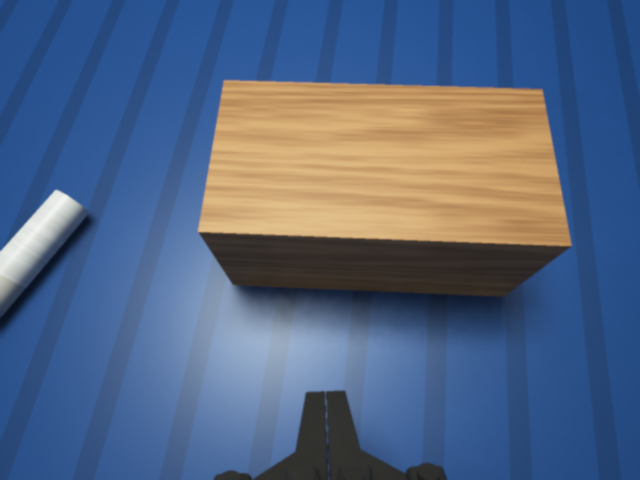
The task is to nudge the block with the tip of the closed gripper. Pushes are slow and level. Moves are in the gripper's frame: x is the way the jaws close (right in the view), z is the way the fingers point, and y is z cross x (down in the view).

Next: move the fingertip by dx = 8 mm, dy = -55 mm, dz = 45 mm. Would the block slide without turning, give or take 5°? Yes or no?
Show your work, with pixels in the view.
The push goes from (326, 412) to (341, 189).
In the view, it goes mostly up.
The center of mass is at (373, 195). Projected to the push's height, it's at (379, 166).
The push's line passes left of the center of mass.
Pushing up, left of the center of mass, turns it clockwise.
Answer: No

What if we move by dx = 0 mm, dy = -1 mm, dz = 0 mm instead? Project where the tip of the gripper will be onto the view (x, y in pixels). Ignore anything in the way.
(326, 408)
